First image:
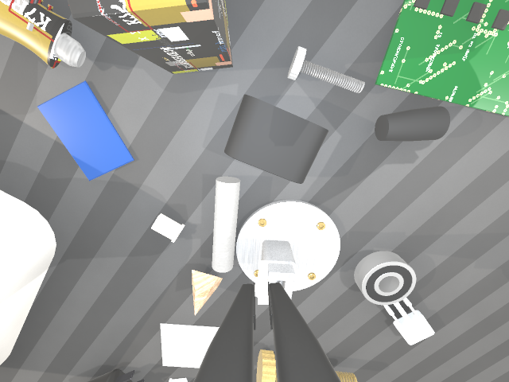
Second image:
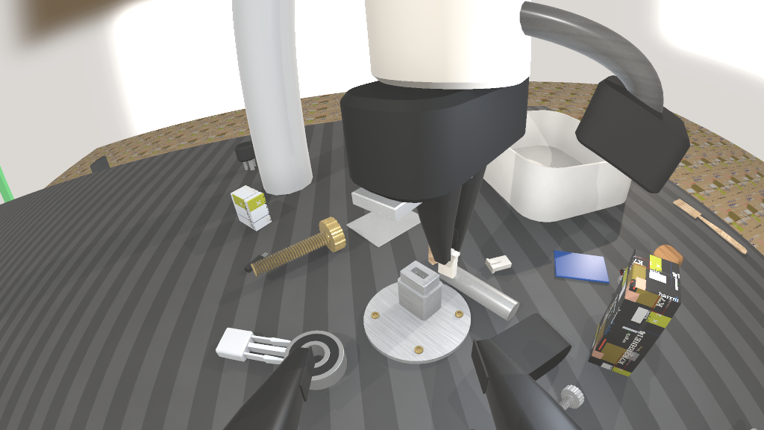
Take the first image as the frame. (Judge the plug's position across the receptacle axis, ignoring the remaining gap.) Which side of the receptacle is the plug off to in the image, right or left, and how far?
Left, 7.5 mm
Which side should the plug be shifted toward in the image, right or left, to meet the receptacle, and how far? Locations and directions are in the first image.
Right, 7.5 mm
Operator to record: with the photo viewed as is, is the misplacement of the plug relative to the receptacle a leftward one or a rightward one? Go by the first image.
Leftward
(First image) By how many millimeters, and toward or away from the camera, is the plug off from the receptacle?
15.3 mm toward the camera.
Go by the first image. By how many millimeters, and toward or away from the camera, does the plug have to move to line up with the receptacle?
15.3 mm away from the camera.
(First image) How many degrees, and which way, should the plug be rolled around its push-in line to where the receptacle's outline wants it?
6° clockwise.
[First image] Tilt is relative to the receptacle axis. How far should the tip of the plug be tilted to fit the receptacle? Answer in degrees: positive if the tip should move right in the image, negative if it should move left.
-4°
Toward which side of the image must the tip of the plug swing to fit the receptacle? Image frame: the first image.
Left
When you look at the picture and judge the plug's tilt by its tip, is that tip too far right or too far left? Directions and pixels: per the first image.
The tip is too far right.
